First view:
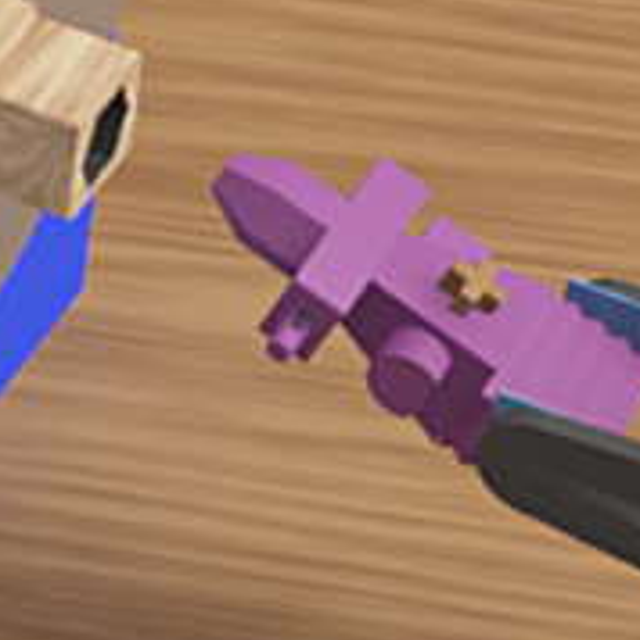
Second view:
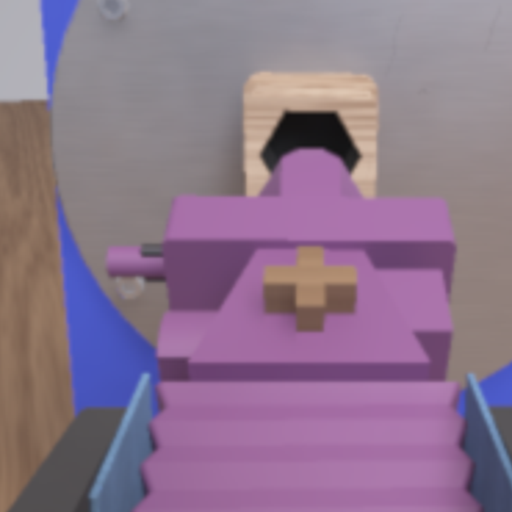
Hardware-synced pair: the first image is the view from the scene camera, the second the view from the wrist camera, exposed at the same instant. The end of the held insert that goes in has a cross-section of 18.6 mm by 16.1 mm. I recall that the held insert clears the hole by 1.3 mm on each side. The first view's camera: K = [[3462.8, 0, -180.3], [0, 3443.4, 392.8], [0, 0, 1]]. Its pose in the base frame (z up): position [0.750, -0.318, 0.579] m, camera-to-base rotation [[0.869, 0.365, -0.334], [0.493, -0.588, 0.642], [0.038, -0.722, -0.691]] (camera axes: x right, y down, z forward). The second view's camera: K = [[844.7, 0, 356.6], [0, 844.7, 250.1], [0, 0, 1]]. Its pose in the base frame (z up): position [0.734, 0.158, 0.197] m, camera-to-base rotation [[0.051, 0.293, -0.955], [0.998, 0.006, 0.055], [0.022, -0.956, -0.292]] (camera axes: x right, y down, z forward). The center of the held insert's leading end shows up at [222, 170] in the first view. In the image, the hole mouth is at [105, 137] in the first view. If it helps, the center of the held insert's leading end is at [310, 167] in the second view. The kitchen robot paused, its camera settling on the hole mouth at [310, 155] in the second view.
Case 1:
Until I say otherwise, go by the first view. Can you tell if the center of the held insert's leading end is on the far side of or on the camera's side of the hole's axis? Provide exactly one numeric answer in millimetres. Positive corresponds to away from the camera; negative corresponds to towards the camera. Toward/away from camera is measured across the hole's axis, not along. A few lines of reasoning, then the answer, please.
Leading end at [222, 170], hole at [105, 137]
Gap along the axis ≈ 23.9 mm
Pushed straight in, it lands at [106, 127]
Its miss has a component of 2.4 px towards the camera
Scale that way ≈ 1.52 px/mm
Offset = 2.4 / 1.52 = 1.6 mm
Answer: -1.6
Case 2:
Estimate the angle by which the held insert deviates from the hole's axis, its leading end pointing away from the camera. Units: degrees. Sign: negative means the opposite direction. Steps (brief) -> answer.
If it were straight, the held insert would be seen about 75° from end-on
It's seen about 89° from end-on
Its tail end leans 89 - 75 = 14° away from the camera, so its leading end points towards the camera
Answer: -14
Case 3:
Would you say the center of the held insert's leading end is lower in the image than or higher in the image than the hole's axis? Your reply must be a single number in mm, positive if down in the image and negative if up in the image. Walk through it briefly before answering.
Leading end at [222, 170], hole at [105, 137]
Gap along the axis ≈ 23.9 mm
Pushed straight in, it lands at [106, 127]
Its miss has a component of 9.8 px up in the image
Scale that way ≈ 5.3 px/mm
Offset = 9.8 / 5.3 = 1.8 mm
Answer: -1.8
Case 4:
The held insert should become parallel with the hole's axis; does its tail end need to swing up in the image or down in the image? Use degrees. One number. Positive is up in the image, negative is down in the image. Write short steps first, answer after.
Leading end at [222, 170]
50 mm back along its center line: [441, 328]
If it were straight, that would be at [472, 264]
The difference has a component of 70.6 px down in the image
At about 5.45 px/mm, that's 70.6 / 5.45 = 13.0 mm
Its tail end leans asin(13.0 / 50) = 15° that way, so its leading end points up in the image
Answer: 15
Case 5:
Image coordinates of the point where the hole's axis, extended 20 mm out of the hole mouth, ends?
[201, 173]
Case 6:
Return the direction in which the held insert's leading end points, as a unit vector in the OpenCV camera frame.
[-0.80, -0.59, 0.08]
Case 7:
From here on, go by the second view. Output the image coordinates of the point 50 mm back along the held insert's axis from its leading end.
[309, 366]
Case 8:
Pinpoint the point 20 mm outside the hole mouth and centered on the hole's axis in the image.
[310, 175]
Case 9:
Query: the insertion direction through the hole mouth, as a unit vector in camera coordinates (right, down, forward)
[-0.05, -0.29, 0.95]
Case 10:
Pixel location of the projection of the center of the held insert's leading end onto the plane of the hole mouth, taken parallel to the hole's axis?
[311, 144]
